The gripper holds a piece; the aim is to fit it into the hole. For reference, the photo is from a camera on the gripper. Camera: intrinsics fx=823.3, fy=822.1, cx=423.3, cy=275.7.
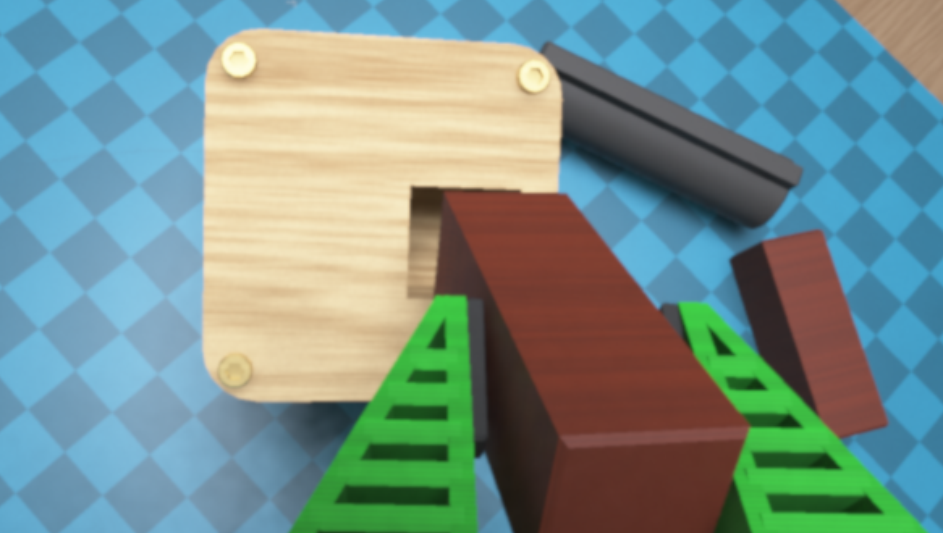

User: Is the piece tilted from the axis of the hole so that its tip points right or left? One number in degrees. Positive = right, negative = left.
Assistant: -2
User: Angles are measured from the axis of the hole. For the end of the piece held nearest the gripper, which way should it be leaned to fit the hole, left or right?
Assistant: left
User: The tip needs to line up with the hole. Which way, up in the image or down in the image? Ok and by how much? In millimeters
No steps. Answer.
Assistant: Down, 0.2 mm
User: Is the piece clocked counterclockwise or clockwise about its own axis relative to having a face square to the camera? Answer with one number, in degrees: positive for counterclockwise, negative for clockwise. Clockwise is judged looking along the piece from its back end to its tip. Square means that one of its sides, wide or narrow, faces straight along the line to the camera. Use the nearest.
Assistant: -32
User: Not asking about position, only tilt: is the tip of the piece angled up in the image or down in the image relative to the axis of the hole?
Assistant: Up
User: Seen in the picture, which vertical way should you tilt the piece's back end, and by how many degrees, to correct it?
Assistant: Up, 24°
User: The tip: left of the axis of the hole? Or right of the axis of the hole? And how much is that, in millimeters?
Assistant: Right, 2.8 mm
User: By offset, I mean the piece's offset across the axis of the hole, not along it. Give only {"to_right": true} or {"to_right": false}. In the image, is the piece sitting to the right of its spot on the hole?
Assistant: {"to_right": true}
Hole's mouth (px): (464,243)
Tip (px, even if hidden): (496,246)
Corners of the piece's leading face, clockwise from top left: (447,194), (558,195), (541,293), (437,295)
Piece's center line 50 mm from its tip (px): (609,457)
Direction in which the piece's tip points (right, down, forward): [-0.17, -0.49, 0.86]
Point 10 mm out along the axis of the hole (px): (475,246)
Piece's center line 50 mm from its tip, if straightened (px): (608,271)
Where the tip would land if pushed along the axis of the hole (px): (480,242)
